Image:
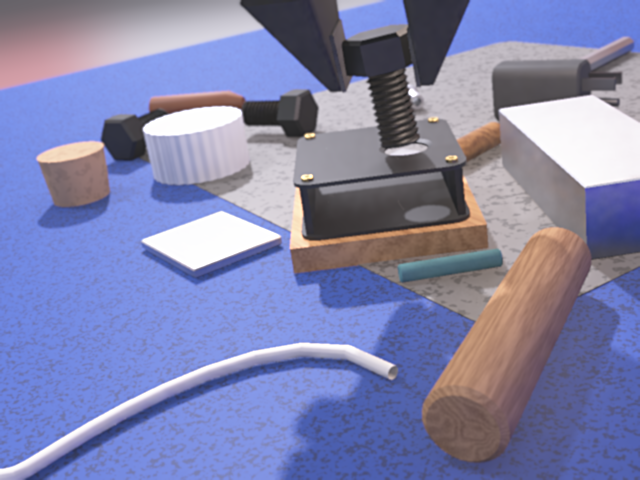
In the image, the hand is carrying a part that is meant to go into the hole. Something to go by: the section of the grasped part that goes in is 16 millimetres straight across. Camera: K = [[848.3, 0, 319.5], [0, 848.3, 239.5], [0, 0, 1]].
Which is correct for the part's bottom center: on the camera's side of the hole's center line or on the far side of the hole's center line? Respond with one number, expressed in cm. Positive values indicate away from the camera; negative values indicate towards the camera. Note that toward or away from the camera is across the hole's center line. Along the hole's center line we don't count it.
-0.9
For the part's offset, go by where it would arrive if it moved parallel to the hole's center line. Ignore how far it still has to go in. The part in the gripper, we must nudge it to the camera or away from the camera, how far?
Away from the camera, 9 mm.
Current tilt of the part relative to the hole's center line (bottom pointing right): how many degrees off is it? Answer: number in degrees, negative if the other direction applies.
+6
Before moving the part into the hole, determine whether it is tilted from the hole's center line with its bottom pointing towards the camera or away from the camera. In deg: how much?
towards, 1°
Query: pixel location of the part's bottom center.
(400, 142)
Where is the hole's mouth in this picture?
(405, 146)
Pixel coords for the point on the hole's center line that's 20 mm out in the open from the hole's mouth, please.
(400, 97)
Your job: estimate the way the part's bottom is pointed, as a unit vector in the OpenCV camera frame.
[0.24, 0.91, 0.35]
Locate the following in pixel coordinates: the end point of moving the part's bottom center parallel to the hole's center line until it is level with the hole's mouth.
(401, 153)
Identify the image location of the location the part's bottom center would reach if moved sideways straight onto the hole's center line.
(404, 135)
